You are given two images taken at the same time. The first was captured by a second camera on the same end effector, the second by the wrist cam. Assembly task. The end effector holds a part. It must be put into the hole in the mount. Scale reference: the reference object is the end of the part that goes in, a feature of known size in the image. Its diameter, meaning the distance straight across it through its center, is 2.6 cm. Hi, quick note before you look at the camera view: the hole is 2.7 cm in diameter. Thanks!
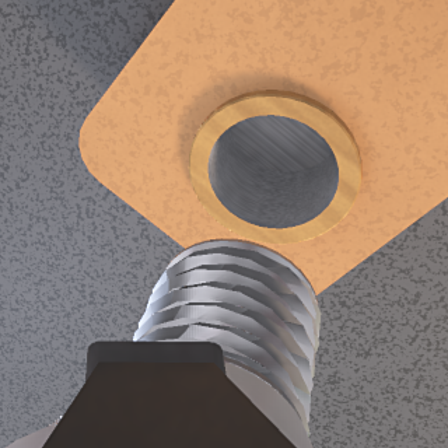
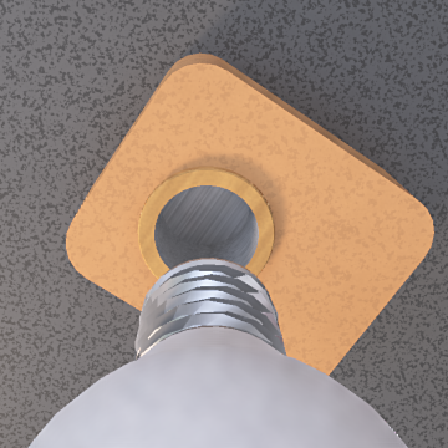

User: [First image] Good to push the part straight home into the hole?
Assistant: Yes. It's lined up and straight, so push it straight in.
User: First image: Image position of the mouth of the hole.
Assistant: x=271, y=174
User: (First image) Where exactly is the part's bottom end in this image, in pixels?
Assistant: x=237, y=301
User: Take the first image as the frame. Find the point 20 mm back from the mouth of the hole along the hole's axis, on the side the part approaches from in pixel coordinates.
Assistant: x=257, y=226
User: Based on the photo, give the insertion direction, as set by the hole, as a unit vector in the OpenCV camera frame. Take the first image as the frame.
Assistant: [0.30, -0.49, 0.82]
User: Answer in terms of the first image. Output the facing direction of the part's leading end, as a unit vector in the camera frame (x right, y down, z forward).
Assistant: [0.30, -0.49, 0.82]
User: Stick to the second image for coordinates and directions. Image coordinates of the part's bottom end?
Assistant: x=208, y=317
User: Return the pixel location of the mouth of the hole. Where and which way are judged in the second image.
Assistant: x=206, y=235
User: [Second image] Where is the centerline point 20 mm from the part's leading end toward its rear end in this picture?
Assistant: x=210, y=381
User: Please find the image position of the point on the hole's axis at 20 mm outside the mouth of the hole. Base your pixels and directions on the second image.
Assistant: x=207, y=268
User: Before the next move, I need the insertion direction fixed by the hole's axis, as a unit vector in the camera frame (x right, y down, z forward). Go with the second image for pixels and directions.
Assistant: [-0.01, -0.24, 0.97]
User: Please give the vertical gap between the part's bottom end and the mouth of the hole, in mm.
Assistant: 42
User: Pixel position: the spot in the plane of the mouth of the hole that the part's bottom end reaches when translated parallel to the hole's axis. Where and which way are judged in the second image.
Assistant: x=206, y=235
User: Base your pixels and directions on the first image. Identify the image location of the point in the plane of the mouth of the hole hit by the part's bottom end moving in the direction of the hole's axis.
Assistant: x=271, y=174
